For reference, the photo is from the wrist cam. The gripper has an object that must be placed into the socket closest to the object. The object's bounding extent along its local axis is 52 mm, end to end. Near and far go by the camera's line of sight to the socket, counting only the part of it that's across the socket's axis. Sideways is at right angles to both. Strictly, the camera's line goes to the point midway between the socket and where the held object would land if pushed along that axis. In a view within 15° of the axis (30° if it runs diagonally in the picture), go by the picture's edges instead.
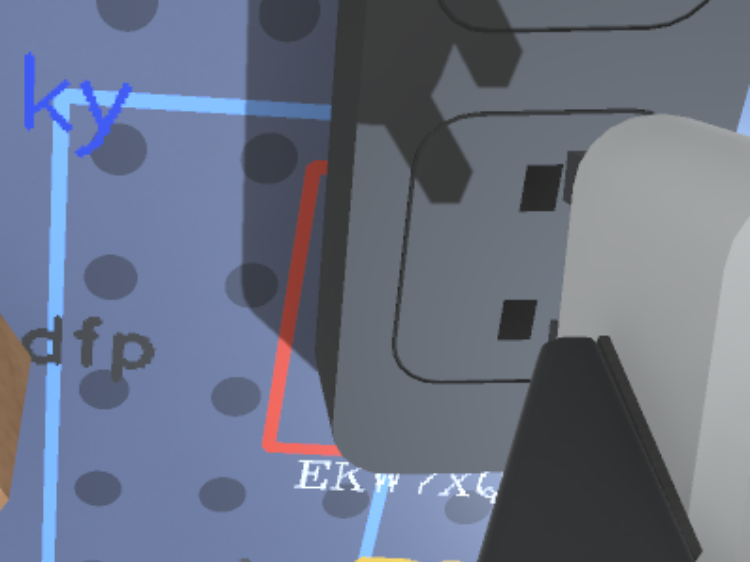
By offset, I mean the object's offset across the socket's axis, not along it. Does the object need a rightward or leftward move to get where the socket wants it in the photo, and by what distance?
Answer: Leftward, 4 mm
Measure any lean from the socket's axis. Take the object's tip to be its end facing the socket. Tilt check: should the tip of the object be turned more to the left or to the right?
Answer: right
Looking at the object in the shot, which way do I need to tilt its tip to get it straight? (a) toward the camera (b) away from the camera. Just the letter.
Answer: a
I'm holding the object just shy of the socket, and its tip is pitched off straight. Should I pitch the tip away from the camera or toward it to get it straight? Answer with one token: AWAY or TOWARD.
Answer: TOWARD
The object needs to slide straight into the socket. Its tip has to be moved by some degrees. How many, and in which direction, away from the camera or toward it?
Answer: 12 degrees, toward the camera.
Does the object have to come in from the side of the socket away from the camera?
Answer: No
